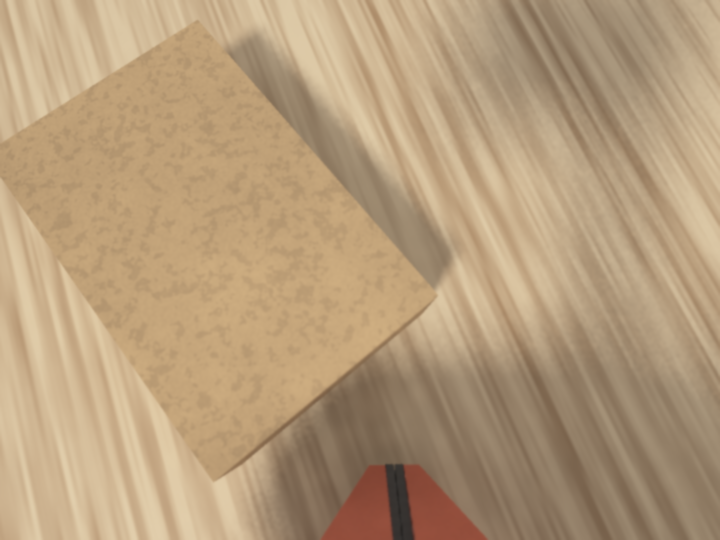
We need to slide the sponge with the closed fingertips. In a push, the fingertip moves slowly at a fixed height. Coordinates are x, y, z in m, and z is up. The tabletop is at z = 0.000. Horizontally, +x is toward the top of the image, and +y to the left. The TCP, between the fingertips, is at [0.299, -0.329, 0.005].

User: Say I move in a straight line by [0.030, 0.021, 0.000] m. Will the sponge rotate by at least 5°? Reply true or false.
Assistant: false
